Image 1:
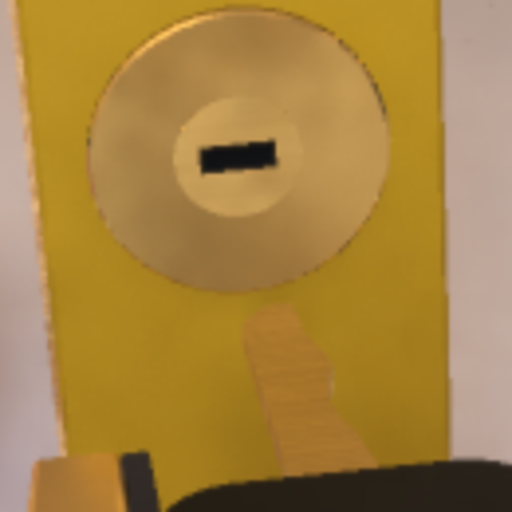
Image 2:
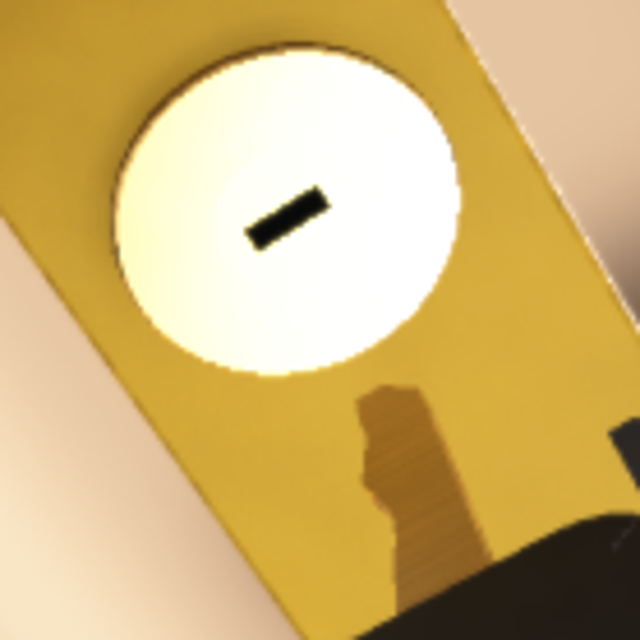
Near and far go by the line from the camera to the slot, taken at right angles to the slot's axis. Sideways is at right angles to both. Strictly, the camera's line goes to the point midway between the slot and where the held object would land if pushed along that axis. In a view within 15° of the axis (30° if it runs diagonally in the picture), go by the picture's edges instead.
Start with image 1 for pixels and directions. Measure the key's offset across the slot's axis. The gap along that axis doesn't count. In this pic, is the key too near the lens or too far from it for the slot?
Too far
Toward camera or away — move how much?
1.0 mm toward the camera.
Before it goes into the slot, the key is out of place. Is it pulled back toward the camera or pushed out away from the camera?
Pushed out
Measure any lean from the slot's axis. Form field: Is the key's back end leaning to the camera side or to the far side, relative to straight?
The back end leans 3° to the far side.
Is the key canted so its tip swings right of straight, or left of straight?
Left
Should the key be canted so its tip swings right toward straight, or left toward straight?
Right
